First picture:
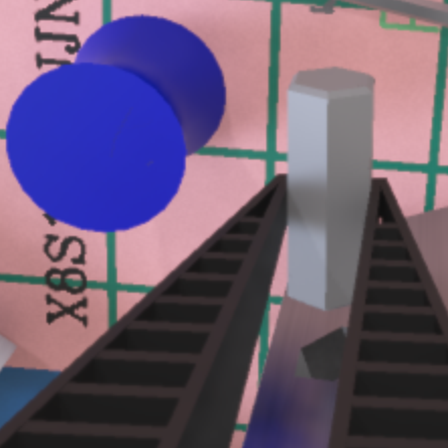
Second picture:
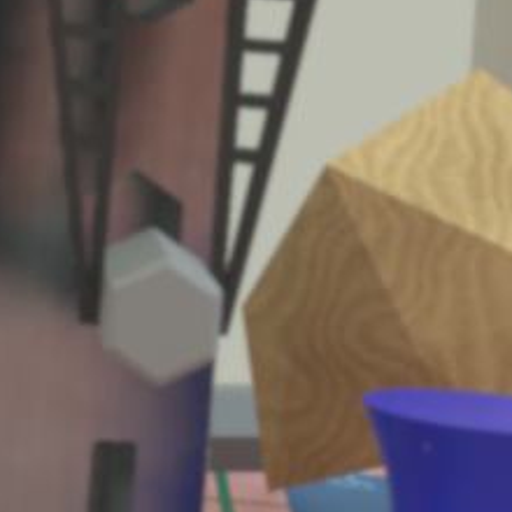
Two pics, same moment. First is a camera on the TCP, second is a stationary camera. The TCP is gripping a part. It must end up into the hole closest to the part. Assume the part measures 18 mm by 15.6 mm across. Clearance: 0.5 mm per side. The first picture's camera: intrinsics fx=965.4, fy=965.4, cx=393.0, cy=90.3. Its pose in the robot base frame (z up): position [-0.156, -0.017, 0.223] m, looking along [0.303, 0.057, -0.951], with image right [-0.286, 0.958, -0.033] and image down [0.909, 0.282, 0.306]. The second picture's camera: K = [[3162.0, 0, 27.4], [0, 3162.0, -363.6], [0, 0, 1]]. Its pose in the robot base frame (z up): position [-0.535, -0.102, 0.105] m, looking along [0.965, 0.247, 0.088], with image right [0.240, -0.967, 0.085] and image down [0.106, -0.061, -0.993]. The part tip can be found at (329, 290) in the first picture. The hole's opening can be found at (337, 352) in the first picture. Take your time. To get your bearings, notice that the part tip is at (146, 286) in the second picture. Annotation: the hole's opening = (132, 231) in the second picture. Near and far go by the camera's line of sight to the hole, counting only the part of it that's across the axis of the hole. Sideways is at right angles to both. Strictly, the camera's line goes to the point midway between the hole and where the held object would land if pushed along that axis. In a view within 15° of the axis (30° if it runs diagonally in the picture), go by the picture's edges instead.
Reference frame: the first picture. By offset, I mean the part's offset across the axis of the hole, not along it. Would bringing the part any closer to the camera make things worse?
No
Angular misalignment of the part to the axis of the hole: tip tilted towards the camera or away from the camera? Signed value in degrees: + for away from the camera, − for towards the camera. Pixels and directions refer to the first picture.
5
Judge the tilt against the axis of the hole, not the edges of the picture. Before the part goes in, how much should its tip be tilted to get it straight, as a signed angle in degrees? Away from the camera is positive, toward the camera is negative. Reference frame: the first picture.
-5°
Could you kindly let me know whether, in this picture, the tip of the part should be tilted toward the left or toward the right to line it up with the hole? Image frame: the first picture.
The tip should be tilted toward the right.
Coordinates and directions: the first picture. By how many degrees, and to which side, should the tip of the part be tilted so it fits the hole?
17° to the right
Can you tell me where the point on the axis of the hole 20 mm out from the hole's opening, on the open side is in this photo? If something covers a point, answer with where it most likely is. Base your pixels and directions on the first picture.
(306, 265)
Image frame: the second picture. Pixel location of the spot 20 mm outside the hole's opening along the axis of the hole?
(179, 248)
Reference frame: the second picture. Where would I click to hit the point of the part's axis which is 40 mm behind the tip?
(162, 318)
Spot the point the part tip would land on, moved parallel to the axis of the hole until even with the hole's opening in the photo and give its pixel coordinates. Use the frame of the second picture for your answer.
(123, 277)
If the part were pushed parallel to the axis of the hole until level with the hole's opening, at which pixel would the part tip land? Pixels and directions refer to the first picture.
(344, 332)
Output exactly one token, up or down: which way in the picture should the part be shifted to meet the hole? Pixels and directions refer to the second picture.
up
